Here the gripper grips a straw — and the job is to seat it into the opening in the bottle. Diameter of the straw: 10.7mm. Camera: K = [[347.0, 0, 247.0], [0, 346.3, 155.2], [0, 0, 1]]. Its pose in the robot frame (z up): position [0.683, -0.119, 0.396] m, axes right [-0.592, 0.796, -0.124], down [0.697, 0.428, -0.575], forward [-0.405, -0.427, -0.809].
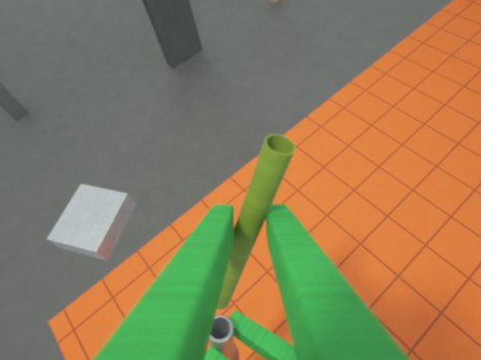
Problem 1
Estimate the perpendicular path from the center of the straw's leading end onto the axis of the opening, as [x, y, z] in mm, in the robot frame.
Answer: [6.1, 3.8, 1.7]

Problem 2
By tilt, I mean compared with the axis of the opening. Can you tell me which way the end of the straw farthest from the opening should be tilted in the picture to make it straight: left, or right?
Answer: Left

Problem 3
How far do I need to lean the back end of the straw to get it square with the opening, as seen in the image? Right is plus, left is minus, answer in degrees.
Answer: -13°

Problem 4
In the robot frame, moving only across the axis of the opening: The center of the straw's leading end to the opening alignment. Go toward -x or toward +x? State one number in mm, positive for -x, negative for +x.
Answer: -6.1

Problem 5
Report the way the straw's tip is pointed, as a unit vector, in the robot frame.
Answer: [0.38, -0.14, -0.91]

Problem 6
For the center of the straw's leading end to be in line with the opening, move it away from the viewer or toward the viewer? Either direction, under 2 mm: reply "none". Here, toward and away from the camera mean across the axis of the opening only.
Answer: Toward

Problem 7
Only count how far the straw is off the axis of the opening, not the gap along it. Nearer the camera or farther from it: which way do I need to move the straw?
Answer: Nearer the camera.

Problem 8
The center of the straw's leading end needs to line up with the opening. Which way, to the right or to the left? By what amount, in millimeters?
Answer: Left, 2.2 mm

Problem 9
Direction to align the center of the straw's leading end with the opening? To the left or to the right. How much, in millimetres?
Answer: Left, 2.2 mm

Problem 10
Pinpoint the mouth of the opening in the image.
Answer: [219, 328]

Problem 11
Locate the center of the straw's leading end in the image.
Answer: [219, 299]

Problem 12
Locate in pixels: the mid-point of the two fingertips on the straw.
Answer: [249, 220]

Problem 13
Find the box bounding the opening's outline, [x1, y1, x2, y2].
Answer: [209, 317, 230, 339]

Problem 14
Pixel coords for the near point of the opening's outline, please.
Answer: [221, 339]

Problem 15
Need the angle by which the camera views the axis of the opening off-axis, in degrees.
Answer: 23°

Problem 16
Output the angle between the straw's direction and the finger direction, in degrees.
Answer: 57°

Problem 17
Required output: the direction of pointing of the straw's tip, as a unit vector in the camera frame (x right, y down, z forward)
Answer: [-0.23, 0.73, 0.64]

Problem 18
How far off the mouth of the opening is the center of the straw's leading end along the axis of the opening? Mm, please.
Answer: 18.1 mm

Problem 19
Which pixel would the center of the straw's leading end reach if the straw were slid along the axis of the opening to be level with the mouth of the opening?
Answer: [221, 314]

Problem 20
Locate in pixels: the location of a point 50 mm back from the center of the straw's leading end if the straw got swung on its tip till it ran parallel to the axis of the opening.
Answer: [213, 246]
